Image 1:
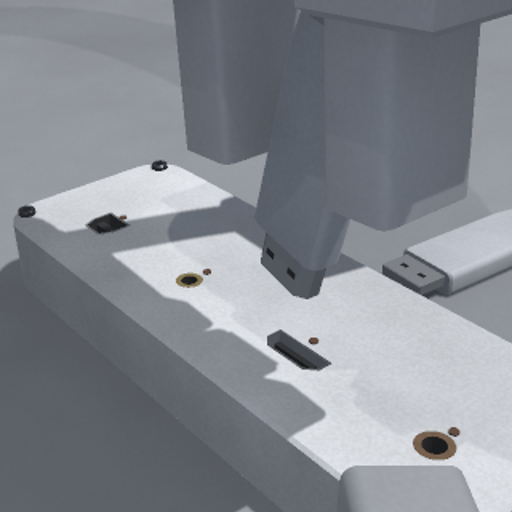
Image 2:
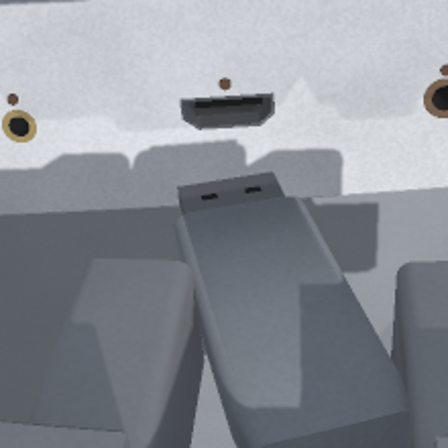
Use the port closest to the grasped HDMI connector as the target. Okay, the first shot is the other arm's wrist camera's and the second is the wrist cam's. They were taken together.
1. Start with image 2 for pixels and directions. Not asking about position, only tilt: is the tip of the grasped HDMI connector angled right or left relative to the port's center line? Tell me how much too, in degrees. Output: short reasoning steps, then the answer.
Tip at (226, 191)
30 mm back along its center line: (280, 322)
If it were straight, that would be at (218, 333)
The difference has a component of 61.4 px right
At about 8.75 px/mm, that's 61.4 / 8.75 = 7.0 mm
Its tail end leans asin(7.0 / 30) = 13° that way, so its tip points left
Final answer: Left, 13°

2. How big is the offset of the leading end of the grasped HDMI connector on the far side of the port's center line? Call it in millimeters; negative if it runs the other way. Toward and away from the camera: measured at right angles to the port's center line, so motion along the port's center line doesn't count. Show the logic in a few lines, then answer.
Image 2: tip at (226, 191), port at (228, 112)
Image 1: tip at (285, 276), port at (295, 351)
Let g be the gap along the axis, d the offset away from image 2's camera, and s the offset to the right in image 2
s ≈ 0.6 mm
In image 2 it looks 11.5 mm out along the axis: 0.46 g + 0.89 d = 11.5
In image 1 it looks 14.0 mm out along the axis: 0.8 g - 0.34 d - 0.49 s = 14.0
Solving: g = 19.2 mm, d = 3.0 mm
Final answer: 3.0

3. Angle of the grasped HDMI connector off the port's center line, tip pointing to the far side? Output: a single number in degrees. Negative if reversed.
3

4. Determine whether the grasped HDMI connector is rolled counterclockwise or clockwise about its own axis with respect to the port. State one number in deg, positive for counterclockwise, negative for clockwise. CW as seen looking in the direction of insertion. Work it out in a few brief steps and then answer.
Across its tip, its midline runs from (178, 199) to (272, 183)
Matched to the port, that would run from (178, 200) to (272, 182)
So it's rolled about 2° clockwise
Final answer: -2

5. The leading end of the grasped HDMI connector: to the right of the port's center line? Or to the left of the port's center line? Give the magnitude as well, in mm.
Right, 0.6 mm

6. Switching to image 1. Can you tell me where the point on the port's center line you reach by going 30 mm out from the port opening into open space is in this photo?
(299, 219)

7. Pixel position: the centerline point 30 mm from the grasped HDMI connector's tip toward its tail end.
(319, 141)

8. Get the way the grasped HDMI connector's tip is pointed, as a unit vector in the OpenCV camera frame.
[-0.11, 0.70, 0.70]

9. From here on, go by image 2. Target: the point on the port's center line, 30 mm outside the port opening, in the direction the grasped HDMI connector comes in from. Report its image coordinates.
(220, 216)

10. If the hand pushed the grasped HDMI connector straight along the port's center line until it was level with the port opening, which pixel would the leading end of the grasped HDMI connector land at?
(230, 128)

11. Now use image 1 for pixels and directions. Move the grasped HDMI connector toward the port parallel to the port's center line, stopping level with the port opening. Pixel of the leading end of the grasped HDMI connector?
(283, 357)

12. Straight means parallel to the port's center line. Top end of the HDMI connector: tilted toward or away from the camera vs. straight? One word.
toward

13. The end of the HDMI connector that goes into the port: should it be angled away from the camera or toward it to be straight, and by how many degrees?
Toward the camera, 10°

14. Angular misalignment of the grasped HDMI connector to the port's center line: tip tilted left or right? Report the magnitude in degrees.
Left, 10°
